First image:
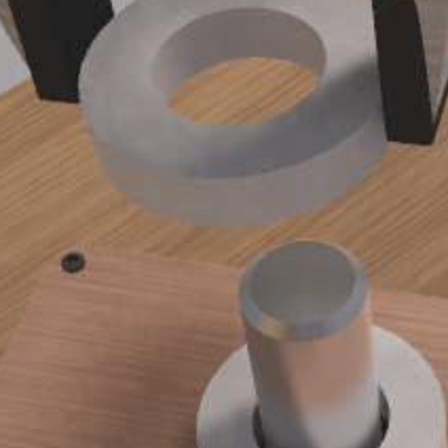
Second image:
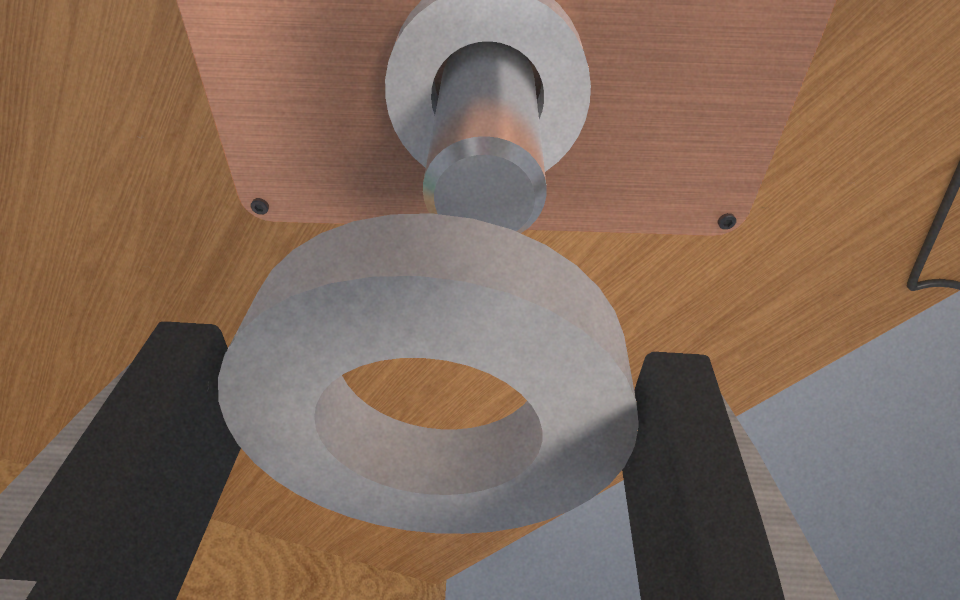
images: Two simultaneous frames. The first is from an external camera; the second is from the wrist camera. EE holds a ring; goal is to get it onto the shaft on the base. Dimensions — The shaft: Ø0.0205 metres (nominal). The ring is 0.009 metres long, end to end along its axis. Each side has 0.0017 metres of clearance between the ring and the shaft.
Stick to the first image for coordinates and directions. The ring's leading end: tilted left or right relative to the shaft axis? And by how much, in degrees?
right, 1°
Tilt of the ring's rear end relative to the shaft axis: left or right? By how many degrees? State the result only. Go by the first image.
left, 1°
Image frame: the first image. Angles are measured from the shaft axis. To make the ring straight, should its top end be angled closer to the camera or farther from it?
It should be angled closer to the camera.
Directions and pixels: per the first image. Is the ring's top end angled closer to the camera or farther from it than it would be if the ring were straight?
It's angled farther from the camera.
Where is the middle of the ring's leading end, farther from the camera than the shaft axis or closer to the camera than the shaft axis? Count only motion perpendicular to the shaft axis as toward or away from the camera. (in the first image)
farther
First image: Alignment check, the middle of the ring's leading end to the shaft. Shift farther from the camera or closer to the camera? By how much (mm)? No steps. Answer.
closer, 2.0 mm
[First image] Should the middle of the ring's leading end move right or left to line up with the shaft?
right
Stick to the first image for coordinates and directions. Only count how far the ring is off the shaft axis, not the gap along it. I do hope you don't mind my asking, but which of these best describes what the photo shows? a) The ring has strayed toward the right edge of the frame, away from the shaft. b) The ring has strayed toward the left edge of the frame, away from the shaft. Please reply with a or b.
b
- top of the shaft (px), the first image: x=302, y=281
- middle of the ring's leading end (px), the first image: x=247, y=114
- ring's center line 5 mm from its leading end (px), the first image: x=243, y=87
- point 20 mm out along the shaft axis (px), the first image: x=290, y=196
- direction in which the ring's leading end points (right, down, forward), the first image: [0.04, 0.71, 0.71]
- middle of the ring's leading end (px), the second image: x=438, y=368
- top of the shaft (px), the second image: x=484, y=200
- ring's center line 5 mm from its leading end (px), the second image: x=433, y=402
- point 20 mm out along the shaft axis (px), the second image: x=481, y=281
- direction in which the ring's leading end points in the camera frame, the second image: [0.05, -0.67, 0.74]
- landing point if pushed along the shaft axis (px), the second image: x=455, y=198
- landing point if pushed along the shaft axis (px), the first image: x=273, y=275
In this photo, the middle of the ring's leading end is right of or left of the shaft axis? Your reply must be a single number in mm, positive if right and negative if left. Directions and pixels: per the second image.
-4.7
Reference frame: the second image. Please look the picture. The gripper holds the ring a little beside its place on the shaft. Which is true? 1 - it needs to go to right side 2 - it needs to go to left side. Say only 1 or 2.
1
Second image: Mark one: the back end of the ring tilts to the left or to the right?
left
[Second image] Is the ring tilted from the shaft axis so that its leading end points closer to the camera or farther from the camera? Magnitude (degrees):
farther, 1°
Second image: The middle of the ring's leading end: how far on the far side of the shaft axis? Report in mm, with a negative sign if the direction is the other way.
0.0
